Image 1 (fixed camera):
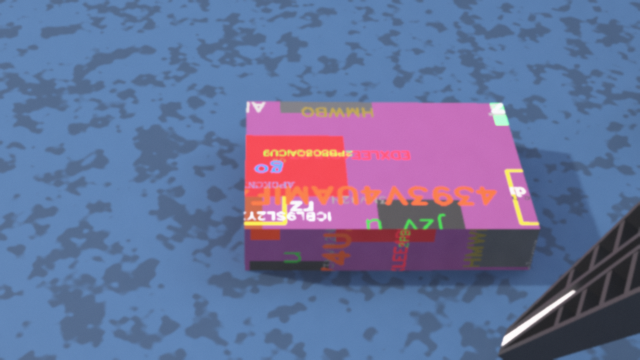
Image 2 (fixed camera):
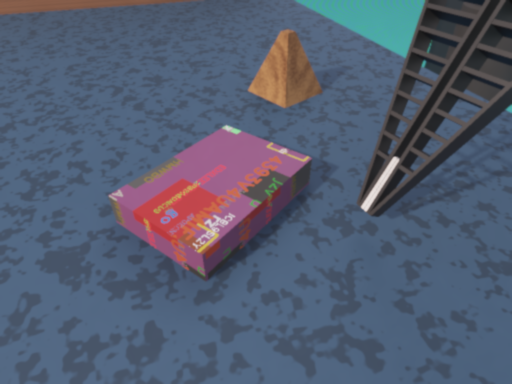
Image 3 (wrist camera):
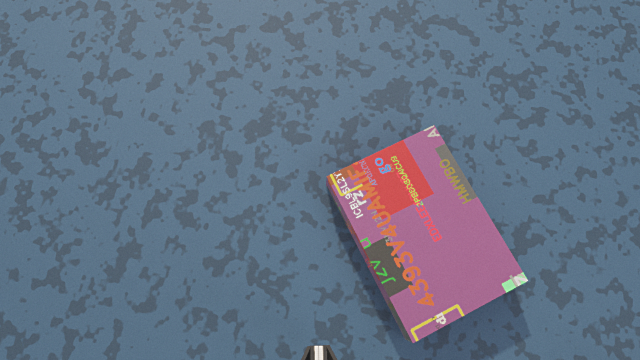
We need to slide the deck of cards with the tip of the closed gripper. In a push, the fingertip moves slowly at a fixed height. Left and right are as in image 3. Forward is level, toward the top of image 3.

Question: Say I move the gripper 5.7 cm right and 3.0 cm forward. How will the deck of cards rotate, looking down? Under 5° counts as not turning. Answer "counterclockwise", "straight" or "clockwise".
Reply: counterclockwise

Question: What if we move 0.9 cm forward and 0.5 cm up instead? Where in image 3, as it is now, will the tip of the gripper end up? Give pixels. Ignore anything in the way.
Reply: (318, 329)

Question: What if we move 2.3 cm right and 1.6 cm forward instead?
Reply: (370, 312)

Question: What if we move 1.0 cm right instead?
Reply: (341, 351)

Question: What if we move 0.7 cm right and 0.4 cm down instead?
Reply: (334, 350)
